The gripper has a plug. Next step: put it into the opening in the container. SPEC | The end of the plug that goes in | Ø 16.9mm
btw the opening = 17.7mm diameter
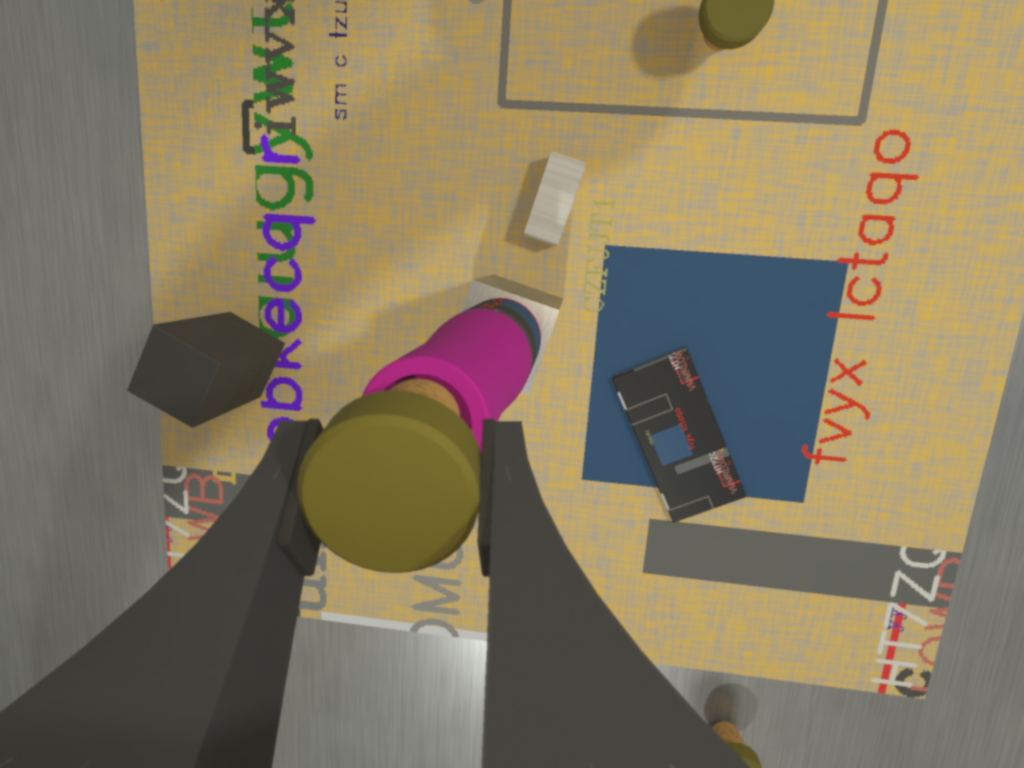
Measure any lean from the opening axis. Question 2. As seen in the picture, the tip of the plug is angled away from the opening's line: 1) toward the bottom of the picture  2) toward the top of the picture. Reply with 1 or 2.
2
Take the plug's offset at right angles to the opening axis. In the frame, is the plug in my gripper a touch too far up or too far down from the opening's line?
up
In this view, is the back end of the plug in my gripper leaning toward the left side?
No
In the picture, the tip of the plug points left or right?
left
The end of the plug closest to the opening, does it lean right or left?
It leans left.
